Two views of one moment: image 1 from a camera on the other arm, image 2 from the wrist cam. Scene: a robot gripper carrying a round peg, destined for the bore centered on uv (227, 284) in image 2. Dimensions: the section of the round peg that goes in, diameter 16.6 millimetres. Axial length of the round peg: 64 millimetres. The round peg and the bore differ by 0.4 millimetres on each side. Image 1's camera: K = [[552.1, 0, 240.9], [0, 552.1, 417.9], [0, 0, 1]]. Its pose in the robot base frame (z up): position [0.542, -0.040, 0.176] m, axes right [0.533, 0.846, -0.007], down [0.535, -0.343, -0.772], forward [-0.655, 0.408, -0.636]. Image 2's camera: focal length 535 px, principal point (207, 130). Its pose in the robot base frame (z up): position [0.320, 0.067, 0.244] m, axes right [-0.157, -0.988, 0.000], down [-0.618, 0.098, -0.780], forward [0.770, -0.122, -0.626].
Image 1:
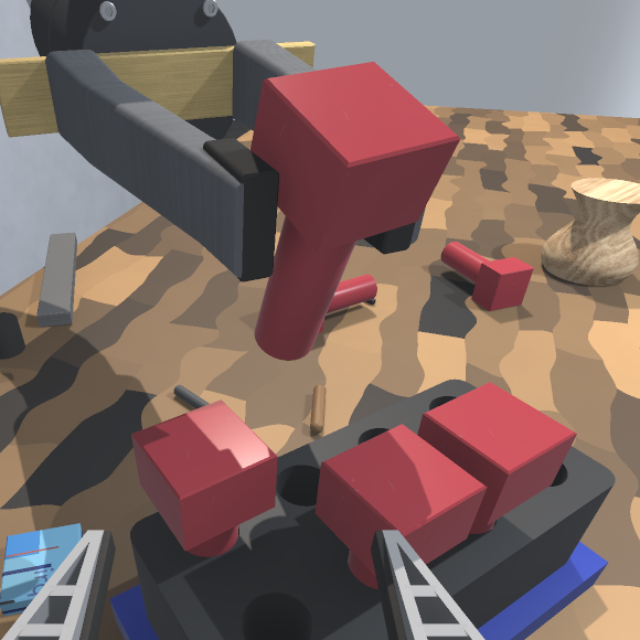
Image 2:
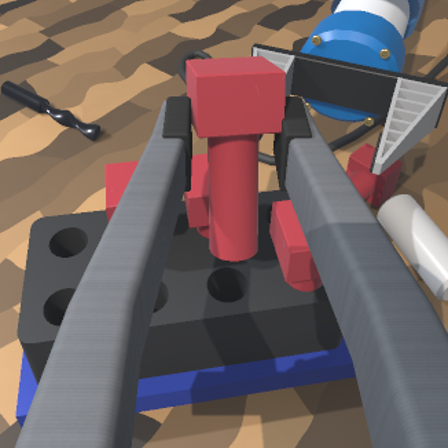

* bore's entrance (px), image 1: (303, 484)
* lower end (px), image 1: (283, 336)
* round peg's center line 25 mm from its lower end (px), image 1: (307, 268)
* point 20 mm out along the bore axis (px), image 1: (308, 435)
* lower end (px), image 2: (233, 248)
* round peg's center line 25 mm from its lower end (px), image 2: (233, 181)
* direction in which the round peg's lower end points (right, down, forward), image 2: [0.02, 0.95, 0.30]
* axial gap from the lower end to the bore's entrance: 0.0436 m
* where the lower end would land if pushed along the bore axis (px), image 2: (230, 319)
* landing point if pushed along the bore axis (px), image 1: (278, 452)

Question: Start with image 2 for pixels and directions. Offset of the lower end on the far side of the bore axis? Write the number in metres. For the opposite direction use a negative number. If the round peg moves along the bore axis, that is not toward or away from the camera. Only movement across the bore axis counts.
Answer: -0.0160

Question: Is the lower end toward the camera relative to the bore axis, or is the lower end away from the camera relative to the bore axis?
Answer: toward

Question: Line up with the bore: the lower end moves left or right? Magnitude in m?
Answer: 0.0018 m left

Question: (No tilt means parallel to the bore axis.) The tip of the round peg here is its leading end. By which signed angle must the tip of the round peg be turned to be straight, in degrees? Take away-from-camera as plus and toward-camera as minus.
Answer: +21.0°

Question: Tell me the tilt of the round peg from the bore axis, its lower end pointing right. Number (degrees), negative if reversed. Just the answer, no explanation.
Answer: 2.6

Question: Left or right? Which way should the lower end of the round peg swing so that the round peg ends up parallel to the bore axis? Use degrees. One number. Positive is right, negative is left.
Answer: -2.6

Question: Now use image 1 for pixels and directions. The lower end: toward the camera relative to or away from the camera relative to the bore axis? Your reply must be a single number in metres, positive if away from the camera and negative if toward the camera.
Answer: 0.0136

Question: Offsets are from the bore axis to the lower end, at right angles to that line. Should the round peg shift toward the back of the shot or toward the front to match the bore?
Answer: Toward the front

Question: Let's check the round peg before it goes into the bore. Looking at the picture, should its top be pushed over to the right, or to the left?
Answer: Left

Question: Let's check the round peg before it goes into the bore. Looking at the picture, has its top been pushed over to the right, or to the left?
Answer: Right

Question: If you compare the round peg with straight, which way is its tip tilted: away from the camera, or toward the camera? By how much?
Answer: Away from the camera, 17.9 degrees

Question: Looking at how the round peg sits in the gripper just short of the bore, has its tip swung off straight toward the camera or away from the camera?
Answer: Its tip has swung 17.9° away from the camera.
